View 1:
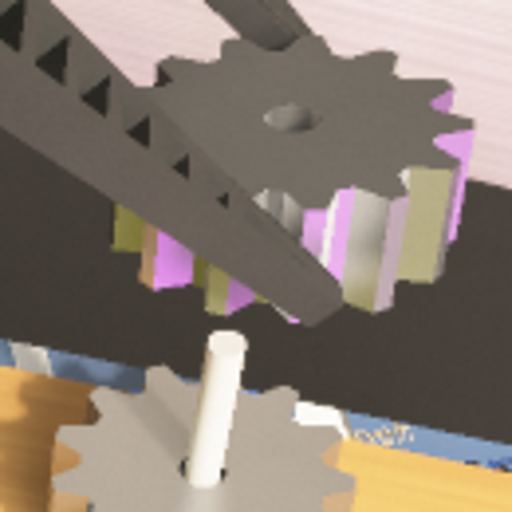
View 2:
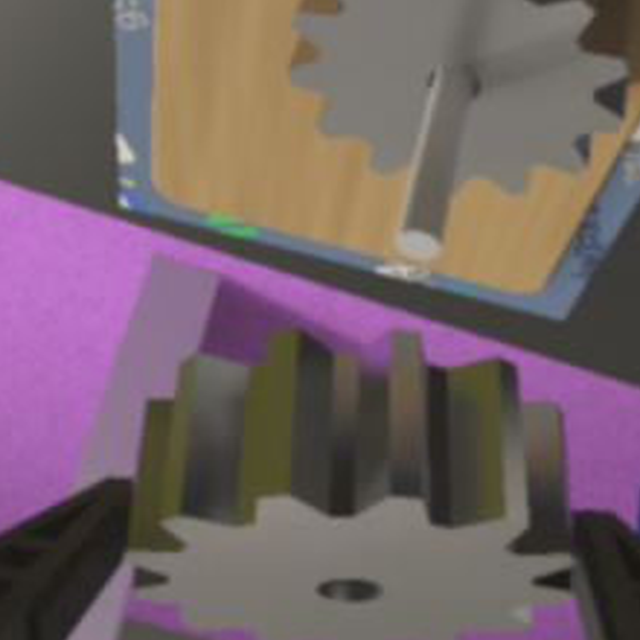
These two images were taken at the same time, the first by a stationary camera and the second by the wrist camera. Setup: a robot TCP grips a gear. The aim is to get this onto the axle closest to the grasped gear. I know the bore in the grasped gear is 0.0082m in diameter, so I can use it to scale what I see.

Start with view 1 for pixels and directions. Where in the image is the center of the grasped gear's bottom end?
(278, 228)
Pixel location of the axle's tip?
(227, 343)
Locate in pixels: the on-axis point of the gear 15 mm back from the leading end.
(289, 144)
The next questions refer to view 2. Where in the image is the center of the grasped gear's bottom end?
(353, 444)
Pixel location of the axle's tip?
(417, 246)
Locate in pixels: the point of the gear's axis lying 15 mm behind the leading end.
(350, 555)
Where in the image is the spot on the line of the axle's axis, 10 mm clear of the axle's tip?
(404, 306)
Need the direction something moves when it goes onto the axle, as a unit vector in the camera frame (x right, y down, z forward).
[0.12, -0.84, 0.52]
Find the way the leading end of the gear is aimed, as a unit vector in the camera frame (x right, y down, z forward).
[-0.05, -0.84, 0.54]
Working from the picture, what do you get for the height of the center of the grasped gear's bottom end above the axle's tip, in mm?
28.7 mm
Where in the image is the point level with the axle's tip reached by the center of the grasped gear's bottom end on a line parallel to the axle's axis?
(394, 260)
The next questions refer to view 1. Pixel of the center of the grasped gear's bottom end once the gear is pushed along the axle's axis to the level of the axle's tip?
(252, 358)
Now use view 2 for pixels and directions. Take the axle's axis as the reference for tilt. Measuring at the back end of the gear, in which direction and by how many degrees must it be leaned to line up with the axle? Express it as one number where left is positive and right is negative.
+10°
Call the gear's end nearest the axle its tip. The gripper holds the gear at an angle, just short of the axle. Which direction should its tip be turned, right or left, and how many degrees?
Right, 10 degrees
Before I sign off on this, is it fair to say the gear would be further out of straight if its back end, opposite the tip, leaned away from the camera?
No
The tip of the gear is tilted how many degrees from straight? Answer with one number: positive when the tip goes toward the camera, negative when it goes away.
-4°
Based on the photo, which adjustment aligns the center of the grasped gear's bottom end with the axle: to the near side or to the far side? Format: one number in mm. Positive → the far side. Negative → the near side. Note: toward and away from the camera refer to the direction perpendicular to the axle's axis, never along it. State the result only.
-4.6
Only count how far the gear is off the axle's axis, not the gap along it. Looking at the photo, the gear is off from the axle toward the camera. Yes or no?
No
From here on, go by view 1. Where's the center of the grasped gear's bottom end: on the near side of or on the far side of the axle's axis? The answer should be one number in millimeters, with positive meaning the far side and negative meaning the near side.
-2.7
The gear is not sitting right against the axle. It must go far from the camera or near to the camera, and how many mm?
Far from the camera, by 2.7 mm.
